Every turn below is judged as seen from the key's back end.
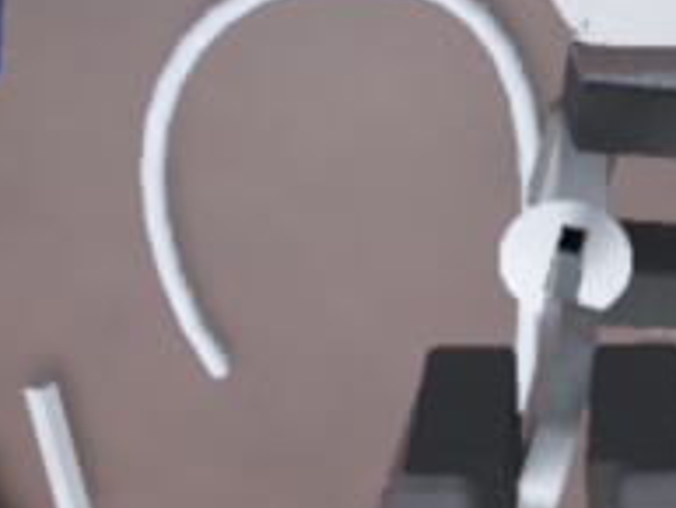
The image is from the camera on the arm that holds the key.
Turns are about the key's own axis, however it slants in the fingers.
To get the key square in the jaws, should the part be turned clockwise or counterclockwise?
Counterclockwise
